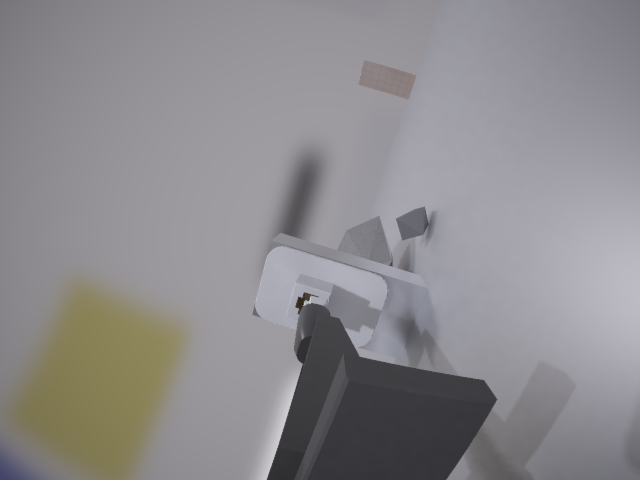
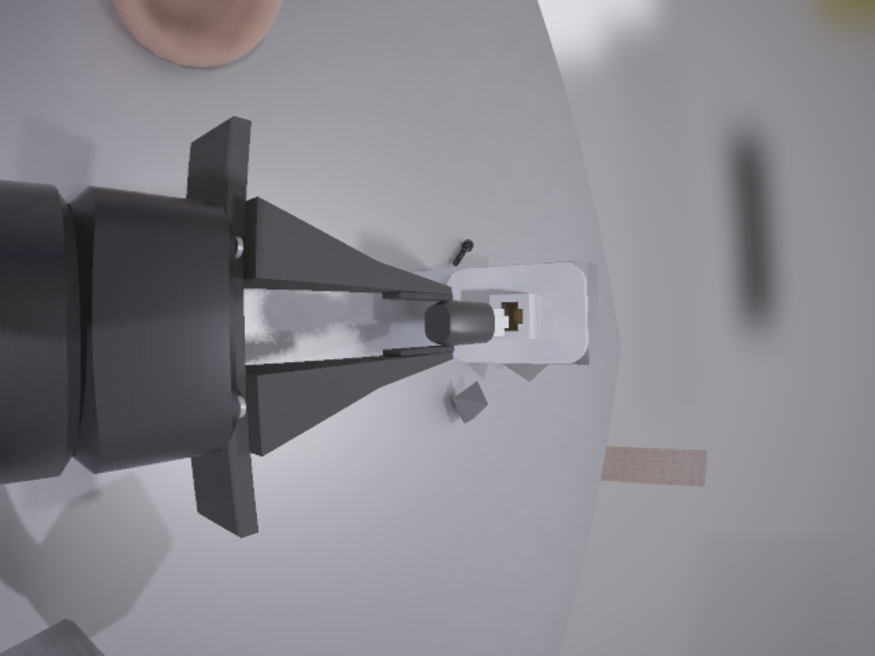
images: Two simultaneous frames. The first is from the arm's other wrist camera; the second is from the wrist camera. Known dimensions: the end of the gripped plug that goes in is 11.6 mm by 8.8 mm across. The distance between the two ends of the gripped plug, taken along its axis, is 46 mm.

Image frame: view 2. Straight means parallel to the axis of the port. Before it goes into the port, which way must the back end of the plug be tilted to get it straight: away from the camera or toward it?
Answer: The back end must be tilted 6° toward the camera.
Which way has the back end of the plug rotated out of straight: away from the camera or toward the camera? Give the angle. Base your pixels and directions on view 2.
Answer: Away from the camera, 6°
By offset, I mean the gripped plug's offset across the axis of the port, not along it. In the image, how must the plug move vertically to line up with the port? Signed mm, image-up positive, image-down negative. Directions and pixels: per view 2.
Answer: +2.5 mm
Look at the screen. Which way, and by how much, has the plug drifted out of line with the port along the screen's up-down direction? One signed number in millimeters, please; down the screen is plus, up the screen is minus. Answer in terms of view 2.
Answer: +2.5 mm
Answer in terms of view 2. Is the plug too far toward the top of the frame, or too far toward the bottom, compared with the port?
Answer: Too far toward the bottom
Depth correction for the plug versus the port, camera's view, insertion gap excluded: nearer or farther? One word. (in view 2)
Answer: nearer
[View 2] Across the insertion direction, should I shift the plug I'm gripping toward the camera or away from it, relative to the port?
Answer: I should shift it toward the camera.
